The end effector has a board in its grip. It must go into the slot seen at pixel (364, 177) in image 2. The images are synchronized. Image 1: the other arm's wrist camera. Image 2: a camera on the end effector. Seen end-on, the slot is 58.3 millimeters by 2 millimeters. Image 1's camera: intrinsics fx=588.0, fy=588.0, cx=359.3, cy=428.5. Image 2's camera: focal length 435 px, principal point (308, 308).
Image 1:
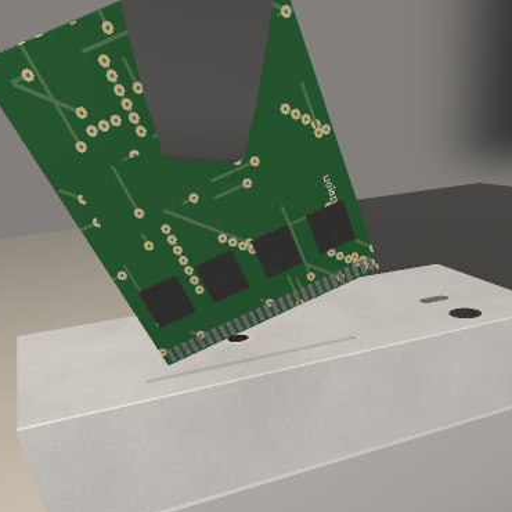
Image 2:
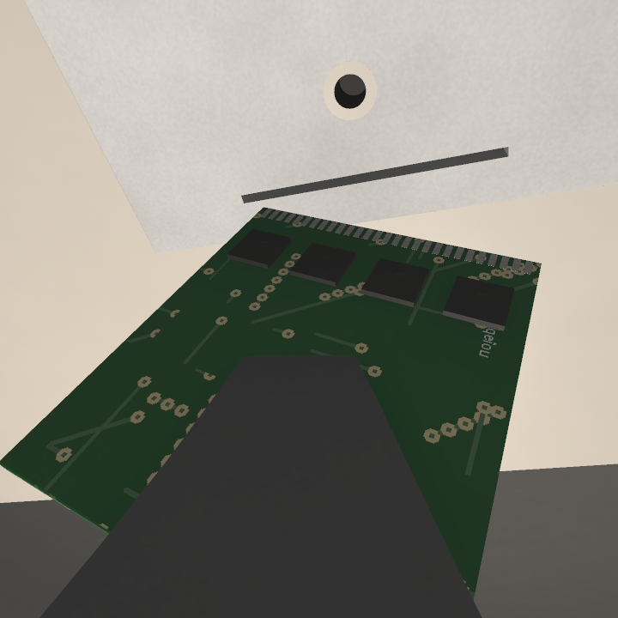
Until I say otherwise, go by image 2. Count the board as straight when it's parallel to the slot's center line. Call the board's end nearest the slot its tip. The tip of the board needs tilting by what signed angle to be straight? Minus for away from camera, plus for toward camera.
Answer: -6°

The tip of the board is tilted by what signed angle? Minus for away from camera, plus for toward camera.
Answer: +6°

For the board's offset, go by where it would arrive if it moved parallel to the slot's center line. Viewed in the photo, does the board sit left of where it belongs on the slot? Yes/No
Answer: No

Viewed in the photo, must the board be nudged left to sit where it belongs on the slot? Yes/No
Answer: Yes

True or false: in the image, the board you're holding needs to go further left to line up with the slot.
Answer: True

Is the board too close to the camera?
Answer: No.

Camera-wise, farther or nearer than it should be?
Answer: Farther

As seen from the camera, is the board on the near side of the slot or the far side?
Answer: far

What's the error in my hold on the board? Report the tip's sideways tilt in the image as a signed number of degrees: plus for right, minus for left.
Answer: 19°

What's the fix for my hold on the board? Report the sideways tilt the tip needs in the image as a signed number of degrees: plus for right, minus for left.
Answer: -19°

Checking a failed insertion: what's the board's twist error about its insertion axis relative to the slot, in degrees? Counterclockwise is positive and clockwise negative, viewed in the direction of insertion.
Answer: -11°

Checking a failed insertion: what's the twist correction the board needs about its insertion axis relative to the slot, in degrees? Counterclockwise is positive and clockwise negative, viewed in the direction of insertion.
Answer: 11°

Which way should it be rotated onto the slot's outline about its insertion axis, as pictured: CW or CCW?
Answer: CCW
